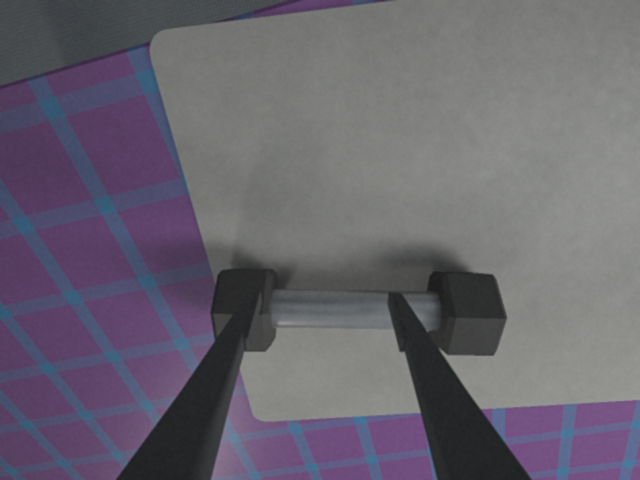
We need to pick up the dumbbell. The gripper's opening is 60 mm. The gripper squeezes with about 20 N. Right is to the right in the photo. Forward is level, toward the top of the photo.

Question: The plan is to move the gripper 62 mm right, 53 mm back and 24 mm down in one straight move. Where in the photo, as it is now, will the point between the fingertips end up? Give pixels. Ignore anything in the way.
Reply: [426, 346]

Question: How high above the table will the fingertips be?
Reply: 39 mm

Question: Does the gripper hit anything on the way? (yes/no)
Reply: yes

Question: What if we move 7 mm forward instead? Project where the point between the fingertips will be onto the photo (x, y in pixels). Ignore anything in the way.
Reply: [324, 285]

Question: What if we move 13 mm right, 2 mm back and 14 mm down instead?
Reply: [350, 284]
